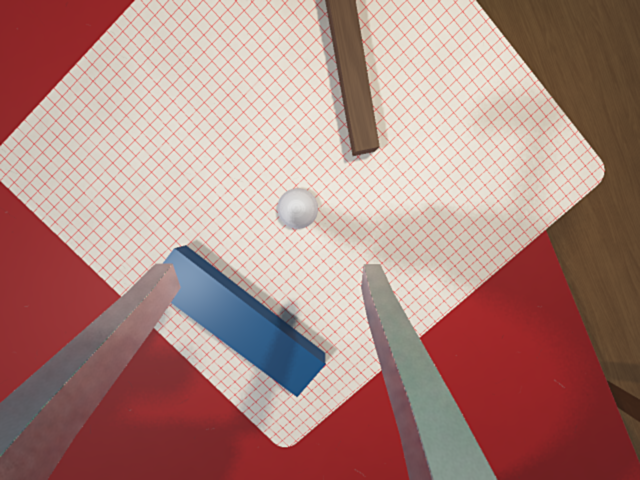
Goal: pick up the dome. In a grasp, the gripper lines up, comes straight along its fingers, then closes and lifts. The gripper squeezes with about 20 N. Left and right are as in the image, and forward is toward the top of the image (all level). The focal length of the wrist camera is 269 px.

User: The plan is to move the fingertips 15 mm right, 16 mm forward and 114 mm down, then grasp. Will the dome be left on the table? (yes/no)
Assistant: yes

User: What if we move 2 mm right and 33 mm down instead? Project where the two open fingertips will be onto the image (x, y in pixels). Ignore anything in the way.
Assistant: [205, 264] and [356, 264]

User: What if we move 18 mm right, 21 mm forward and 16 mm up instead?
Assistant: [194, 241] and [404, 241]

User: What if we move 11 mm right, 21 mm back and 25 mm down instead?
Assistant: [215, 298] and [371, 299]

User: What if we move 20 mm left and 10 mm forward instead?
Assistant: [139, 257] and [326, 258]

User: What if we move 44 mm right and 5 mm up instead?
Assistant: [253, 278] and [445, 278]

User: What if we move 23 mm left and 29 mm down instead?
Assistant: [164, 265] and [320, 265]

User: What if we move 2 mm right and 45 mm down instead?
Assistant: [212, 260] and [354, 261]

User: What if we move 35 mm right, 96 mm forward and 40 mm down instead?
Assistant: [252, 118] and [407, 119]
